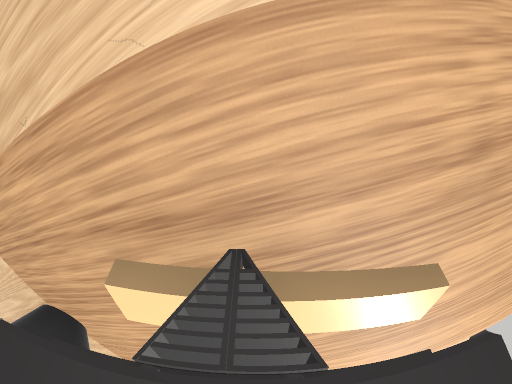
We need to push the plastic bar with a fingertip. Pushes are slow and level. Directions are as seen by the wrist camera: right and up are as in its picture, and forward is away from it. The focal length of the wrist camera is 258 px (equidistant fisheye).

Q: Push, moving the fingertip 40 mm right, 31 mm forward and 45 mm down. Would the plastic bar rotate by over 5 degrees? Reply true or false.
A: false
